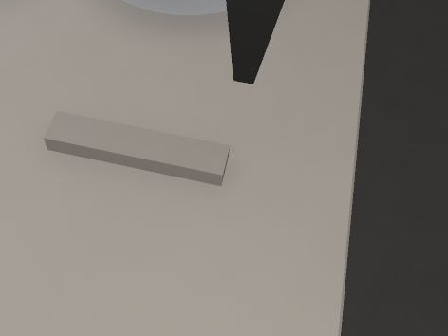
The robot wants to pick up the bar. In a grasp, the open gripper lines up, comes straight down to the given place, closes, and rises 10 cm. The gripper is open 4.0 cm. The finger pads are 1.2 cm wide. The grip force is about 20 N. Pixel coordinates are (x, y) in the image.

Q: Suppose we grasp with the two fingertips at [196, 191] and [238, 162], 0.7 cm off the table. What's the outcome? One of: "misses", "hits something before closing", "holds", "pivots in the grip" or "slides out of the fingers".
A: slides out of the fingers
